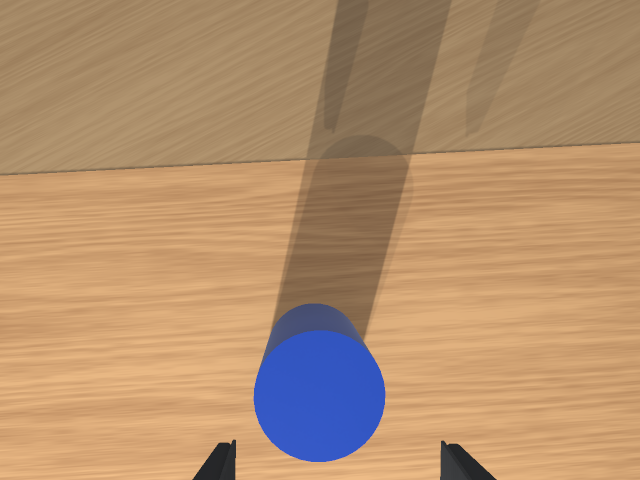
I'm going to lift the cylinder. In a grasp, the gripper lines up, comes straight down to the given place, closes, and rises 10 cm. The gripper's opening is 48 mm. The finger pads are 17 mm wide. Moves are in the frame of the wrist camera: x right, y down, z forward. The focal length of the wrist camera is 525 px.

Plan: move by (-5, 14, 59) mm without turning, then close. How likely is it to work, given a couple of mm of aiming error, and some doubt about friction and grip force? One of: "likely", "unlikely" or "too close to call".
unlikely

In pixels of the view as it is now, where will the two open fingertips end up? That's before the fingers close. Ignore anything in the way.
(249, 438) and (387, 439)

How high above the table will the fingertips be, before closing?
41 mm
